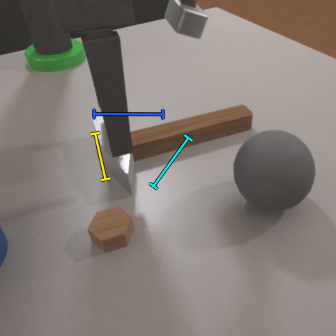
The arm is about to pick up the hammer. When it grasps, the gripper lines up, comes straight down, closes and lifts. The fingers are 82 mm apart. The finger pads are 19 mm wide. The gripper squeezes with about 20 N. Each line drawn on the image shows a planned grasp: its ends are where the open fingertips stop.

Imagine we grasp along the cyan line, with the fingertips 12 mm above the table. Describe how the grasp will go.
A finger hits the hammer on the way in.
